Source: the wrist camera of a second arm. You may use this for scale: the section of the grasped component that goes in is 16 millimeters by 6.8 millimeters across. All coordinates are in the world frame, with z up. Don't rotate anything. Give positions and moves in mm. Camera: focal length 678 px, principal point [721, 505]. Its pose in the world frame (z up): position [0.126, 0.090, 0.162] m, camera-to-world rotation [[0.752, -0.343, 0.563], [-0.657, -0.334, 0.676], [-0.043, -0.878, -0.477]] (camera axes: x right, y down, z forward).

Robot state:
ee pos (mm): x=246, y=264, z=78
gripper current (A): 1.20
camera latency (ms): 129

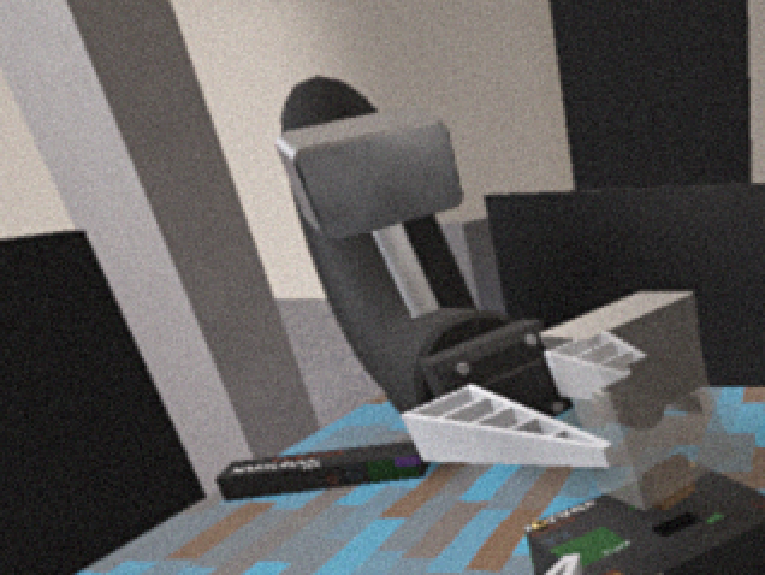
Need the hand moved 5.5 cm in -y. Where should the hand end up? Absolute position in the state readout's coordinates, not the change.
x=246, y=209, z=78
